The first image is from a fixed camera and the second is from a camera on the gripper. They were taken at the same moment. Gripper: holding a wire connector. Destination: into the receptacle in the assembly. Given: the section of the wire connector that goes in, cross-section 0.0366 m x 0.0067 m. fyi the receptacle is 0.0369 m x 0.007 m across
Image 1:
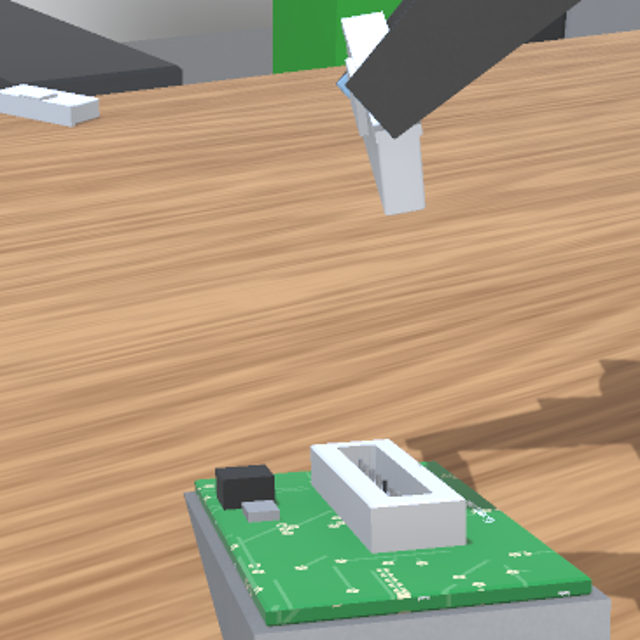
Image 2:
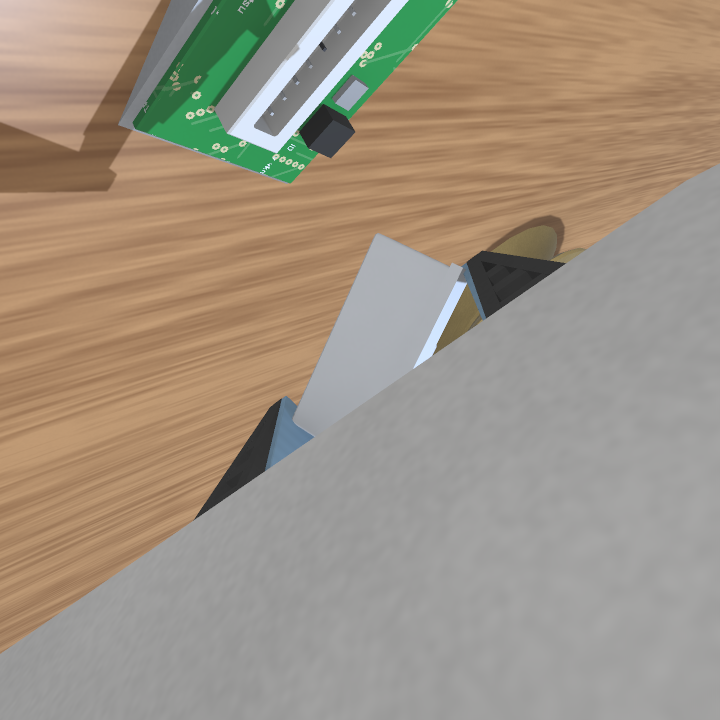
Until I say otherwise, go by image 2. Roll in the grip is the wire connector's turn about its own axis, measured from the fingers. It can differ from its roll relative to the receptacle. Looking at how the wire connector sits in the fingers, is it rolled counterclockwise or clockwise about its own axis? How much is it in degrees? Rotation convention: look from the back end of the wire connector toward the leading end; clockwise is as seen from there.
Counterclockwise, 2 degrees
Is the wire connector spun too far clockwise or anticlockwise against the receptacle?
clockwise
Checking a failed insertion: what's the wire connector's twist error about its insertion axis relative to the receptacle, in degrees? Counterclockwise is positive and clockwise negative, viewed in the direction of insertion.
-7°
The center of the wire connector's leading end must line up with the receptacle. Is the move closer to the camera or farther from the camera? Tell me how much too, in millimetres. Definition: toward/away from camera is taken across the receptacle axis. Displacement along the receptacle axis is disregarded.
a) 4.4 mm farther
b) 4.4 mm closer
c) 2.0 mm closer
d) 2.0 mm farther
c
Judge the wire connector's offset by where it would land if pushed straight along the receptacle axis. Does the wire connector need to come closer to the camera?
Yes.
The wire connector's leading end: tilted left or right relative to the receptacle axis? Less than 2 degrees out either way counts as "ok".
Left
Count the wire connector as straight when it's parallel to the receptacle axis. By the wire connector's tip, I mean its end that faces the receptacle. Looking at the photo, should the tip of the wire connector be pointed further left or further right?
It should be pointed further right.
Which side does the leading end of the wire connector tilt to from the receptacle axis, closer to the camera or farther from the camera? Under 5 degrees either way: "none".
none
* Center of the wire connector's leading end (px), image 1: x=387, y=154
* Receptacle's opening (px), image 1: x=381, y=468
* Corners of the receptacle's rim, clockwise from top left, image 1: x=336, y=447, x=374, y=444, x=433, y=493, x=389, y=497
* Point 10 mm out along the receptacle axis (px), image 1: x=380, y=408
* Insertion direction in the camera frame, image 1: [0.03, 0.97, 0.24]
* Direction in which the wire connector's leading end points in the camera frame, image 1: [0.13, 0.70, 0.70]
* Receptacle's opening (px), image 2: x=320, y=63
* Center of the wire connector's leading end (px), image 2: x=339, y=330
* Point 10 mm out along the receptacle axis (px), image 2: x=343, y=99
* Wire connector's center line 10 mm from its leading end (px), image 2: x=386, y=357
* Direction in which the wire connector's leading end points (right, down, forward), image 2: [-0.82, -0.47, 0.32]
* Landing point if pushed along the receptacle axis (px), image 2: x=232, y=127
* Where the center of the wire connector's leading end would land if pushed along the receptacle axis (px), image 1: x=393, y=440
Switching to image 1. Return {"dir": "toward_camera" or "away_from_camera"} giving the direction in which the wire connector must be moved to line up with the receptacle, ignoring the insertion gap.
{"dir": "toward_camera"}
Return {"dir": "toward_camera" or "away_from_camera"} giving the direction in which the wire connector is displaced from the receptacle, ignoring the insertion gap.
{"dir": "away_from_camera"}
